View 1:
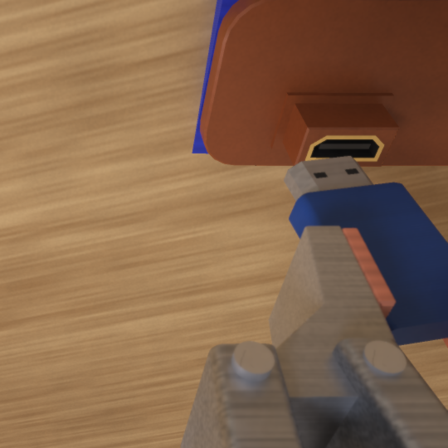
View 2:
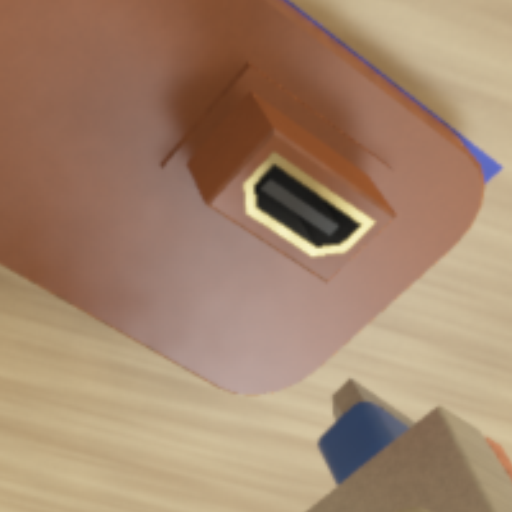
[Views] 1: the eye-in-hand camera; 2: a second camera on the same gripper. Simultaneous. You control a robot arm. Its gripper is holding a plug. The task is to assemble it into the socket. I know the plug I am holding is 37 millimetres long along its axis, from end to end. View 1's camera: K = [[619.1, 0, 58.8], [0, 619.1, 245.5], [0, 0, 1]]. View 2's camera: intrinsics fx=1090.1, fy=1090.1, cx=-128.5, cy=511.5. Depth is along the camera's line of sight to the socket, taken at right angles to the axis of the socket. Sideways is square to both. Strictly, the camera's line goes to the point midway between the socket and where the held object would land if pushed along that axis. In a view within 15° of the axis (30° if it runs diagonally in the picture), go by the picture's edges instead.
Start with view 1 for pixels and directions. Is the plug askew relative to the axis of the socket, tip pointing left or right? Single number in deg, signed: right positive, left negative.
-4
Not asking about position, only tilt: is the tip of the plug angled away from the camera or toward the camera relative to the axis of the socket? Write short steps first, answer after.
Tip at [321, 166]
30 mm back along its center line: [407, 294]
If it were straight, that would be at [383, 285]
The difference has a component of 20.6 px away from the camera
At about 3.9 px/mm, that's 20.6 / 3.9 = 5.3 mm
Its tail end leans asin(5.3 / 30) = 10° that way, so its tip points toward the camera
Final answer: Toward
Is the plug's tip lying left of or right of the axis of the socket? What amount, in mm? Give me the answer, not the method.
5.6 mm left
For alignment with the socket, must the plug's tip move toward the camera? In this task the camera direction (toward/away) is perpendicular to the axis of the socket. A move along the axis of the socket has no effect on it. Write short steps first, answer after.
View 1: tip at [321, 166], socket at [346, 148]
View 2: tip at [380, 423], socket at [302, 211]
Let g be the gap along the axis, d the offset away from view 1's camera, and s the offset to the right in view 1
s ≈ -5.6 mm
In view 1 it looks 0.8 mm out along the axis: 0.68 g + 0.74 d + 0.02 s = 0.8
In view 2 it looks 24.6 mm out along the axis: 0.58 g - 0.68 d - 0.44 s = 24.6
Solving: g = 19.1 mm, d = -16.3 mm
Final answer: No
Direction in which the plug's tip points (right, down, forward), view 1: [-0.18, -0.75, 0.63]
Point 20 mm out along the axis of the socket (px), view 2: [361, 311]
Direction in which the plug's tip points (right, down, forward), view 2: [0.08, -0.57, 0.82]
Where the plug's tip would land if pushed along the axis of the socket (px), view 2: [327, 324]
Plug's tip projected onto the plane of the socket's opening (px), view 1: [292, 111]
